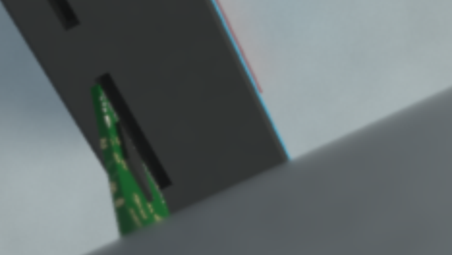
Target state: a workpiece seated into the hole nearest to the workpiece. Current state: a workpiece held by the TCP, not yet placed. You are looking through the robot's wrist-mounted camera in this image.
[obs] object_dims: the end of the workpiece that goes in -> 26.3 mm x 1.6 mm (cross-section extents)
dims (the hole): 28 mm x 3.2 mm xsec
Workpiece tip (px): (128, 144)
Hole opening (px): (134, 133)
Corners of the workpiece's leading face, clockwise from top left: (89, 87), (97, 83), (164, 197), (156, 201)
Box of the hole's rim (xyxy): [93, 71, 173, 191]
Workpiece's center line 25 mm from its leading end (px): (147, 214)
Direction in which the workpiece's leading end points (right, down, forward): [-0.16, -0.38, 0.91]
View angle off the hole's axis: 25°
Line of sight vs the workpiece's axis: 26°
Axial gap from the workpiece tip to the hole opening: 12 mm
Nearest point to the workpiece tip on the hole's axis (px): (137, 163)
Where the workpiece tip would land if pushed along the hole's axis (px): (126, 116)
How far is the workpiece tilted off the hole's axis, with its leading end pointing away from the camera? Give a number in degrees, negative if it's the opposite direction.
1
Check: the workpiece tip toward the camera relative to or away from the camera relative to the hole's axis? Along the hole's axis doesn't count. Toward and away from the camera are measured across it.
Toward
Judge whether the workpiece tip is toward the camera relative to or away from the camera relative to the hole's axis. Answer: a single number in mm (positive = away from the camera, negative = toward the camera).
-4
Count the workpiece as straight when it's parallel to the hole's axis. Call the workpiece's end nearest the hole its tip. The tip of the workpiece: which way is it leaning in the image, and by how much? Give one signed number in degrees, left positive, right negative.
5°
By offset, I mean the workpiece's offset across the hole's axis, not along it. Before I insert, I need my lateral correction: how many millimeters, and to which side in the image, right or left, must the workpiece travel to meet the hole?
1 mm, right
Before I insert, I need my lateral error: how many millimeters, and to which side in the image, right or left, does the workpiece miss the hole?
1 mm, left
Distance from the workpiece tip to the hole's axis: 4 mm
